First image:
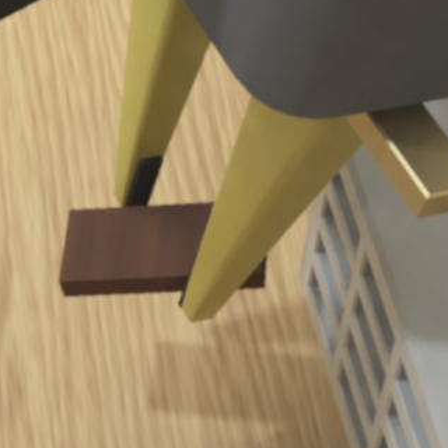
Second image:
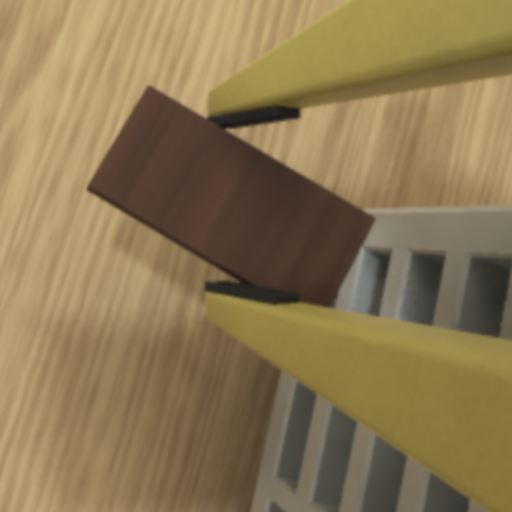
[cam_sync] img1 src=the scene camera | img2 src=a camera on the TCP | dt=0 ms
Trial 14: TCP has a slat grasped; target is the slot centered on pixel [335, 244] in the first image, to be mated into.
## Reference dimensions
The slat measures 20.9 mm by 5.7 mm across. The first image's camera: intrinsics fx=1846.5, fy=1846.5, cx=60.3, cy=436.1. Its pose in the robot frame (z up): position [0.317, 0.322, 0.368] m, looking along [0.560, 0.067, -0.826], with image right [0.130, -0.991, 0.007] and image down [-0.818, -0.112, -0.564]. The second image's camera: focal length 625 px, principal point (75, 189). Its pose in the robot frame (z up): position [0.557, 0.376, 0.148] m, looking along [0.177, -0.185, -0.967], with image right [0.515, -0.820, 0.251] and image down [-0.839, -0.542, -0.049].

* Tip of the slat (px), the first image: (266, 243)
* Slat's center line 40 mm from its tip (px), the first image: (90, 251)
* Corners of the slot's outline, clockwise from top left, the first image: (325, 194), (351, 272), (346, 294), (321, 217)
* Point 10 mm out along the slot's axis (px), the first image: (291, 249)
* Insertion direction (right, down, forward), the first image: [0.99, -0.13, 0.10]
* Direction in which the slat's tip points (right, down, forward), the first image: [0.97, -0.02, -0.25]
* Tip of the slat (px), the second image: (342, 271)
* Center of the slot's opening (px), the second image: (413, 315)
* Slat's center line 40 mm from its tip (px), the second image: (144, 154)
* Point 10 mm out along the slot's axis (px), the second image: (366, 302)
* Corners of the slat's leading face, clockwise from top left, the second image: (360, 221), (376, 218), (321, 324), (307, 322)
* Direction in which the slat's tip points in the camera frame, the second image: [0.86, 0.51, -0.03]
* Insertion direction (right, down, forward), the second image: [0.93, 0.28, 0.23]
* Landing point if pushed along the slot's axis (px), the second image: (410, 291)
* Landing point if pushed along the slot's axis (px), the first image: (330, 235)
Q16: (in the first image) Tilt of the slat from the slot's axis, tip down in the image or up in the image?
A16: Down
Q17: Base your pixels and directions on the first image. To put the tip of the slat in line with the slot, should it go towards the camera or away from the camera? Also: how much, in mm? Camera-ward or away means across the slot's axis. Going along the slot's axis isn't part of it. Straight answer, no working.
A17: Towards, 4.1 mm
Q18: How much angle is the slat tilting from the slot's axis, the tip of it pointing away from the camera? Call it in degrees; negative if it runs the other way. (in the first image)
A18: -20
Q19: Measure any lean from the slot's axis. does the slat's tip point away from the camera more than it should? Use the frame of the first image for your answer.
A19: no
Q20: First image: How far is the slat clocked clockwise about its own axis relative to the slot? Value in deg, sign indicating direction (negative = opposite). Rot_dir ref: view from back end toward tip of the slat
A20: 0
